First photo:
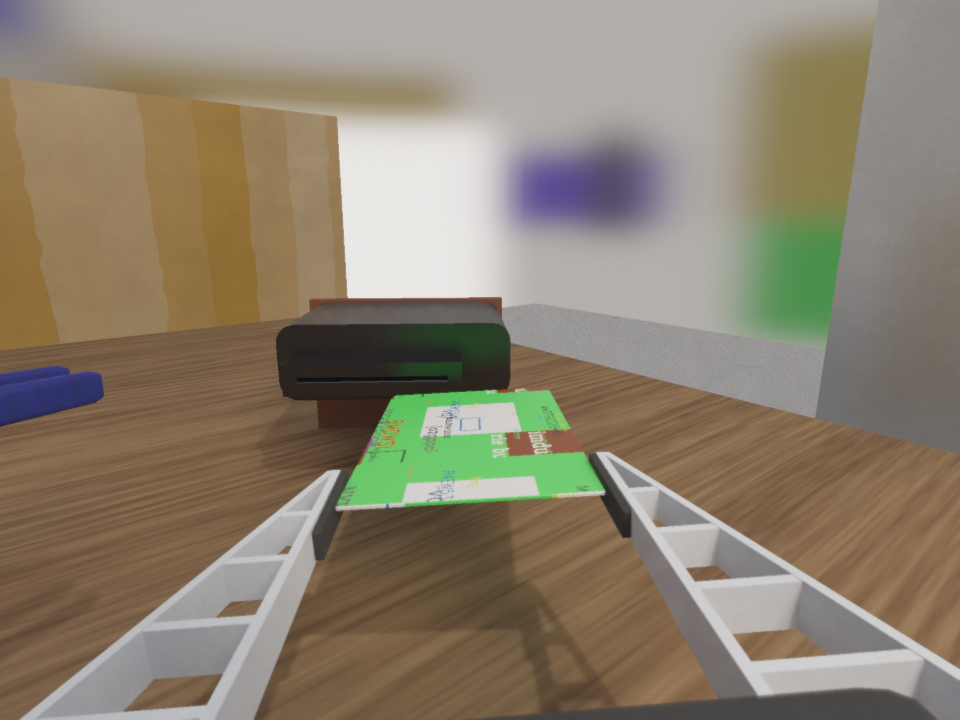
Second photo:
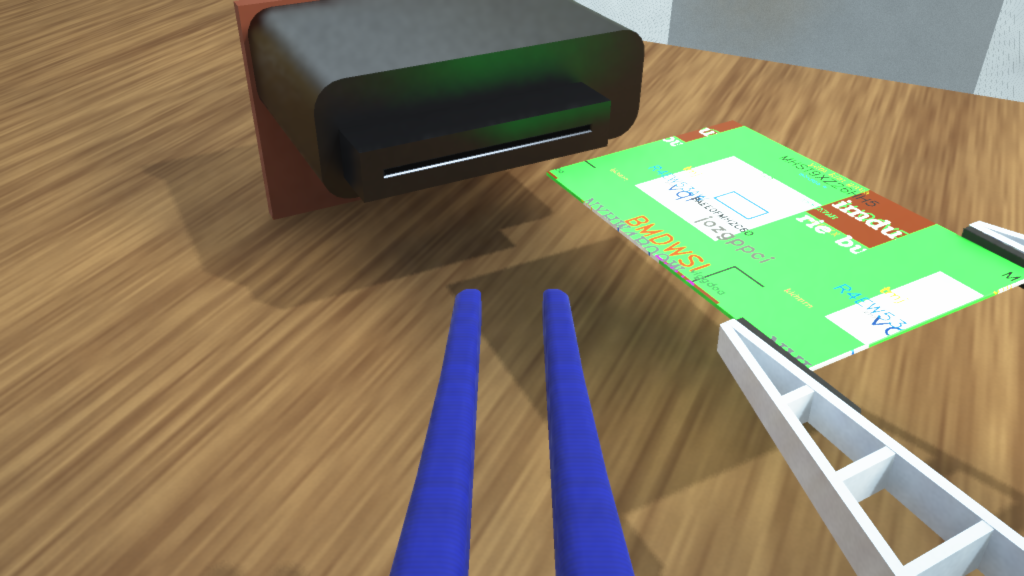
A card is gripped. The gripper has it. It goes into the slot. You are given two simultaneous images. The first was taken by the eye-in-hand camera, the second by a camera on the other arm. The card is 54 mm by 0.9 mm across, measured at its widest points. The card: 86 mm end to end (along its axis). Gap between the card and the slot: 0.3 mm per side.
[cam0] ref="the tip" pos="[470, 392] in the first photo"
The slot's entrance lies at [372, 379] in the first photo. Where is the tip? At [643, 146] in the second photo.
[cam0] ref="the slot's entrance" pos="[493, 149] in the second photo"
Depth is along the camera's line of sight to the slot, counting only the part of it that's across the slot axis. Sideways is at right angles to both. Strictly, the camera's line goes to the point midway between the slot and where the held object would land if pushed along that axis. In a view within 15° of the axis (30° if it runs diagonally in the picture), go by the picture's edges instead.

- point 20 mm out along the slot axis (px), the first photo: [363, 396]
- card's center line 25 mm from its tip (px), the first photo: [470, 413]
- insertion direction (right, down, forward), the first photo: [-0.04, -0.24, 0.97]
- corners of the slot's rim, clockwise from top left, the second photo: [387, 169], [588, 125], [588, 131], [388, 175]
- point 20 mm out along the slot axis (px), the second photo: [534, 184]
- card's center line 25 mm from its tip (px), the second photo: [706, 185]
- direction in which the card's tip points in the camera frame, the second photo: [-0.45, -0.47, 0.76]
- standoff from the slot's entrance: 11 mm
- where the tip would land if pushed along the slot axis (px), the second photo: [618, 129]
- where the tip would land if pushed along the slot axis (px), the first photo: [469, 383]

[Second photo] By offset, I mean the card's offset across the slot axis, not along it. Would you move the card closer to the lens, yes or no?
Yes

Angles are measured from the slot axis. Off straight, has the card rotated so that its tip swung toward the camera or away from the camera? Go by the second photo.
Away from the camera

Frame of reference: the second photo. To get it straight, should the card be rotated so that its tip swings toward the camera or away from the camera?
Toward the camera

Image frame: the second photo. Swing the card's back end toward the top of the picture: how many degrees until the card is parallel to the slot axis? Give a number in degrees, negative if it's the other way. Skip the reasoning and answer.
-1

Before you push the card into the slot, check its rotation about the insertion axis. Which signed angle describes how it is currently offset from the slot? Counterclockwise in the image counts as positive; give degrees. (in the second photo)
+3°

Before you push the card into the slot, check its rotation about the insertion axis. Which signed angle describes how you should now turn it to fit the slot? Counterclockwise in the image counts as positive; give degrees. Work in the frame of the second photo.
-3°

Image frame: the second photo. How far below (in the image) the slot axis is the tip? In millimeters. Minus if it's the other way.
-22
